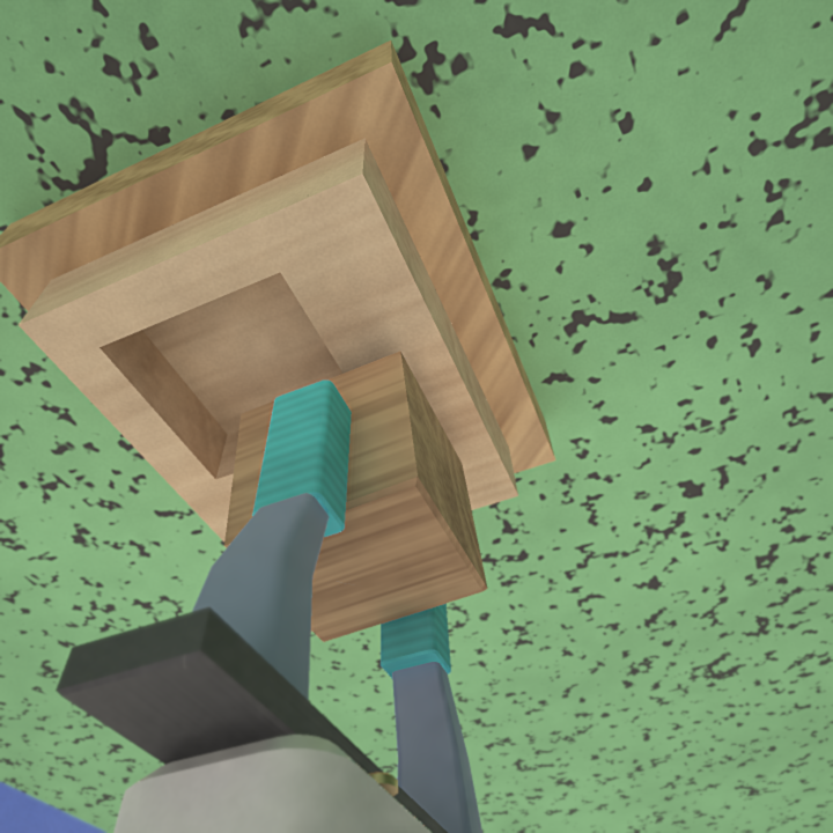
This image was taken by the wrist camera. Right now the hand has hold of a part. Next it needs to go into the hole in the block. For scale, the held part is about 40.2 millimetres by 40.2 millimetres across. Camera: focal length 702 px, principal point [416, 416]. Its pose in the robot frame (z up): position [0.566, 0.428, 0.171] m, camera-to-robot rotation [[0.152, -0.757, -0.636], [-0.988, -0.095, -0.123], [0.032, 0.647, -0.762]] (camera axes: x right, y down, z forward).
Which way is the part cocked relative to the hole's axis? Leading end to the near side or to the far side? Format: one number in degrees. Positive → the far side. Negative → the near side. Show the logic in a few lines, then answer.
If it were straight, the part would be seen about 42° from end-on
It's seen about 44° from end-on
Its tail end leans 44 - 42 = 2° to the far side, so its leading end points to the near side
Final answer: -2
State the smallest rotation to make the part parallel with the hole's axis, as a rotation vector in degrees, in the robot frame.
[-4, 1, 0]
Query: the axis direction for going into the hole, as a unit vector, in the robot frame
[0.00, 0.00, -1.00]
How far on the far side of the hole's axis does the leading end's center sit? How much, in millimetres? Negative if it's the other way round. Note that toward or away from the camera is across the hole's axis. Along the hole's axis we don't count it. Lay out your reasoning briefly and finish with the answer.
Leading end at [357, 437], hole at [244, 388]
Gap along the axis ≈ 4.0 mm
Pushed straight in, it lands at [357, 426]
Its miss has a component of 22.1 px to the far side
Scale that way ≈ 3.15 px/mm
Offset = 22.1 / 3.15 = 7.0 mm
Final answer: 7.0
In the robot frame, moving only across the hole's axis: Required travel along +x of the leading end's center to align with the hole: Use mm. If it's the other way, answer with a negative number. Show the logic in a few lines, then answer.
Move right ≈ -28.3 mm, along [-0.06, -1.00, 0.00]
Move to the far side ≈ -7.0 mm, along [-1.00, 0.06, 0.00]
x: -28.3 × -0.06 + -7.0 × -1.0 = 8.7 mm
Final answer: 8.7
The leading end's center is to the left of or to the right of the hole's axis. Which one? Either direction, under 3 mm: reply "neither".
right
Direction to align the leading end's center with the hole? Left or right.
left
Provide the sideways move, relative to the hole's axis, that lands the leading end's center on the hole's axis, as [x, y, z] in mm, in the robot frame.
[8.7, 27.9, 0.0]
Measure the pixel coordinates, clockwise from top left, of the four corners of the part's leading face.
[247, 412], [397, 353], [456, 459], [323, 507]
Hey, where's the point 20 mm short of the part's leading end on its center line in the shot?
[360, 498]
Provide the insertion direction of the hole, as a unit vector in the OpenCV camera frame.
[-0.03, -0.65, 0.76]
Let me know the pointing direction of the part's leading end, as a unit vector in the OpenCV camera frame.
[-0.10, -0.67, 0.74]
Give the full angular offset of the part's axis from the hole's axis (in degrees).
4
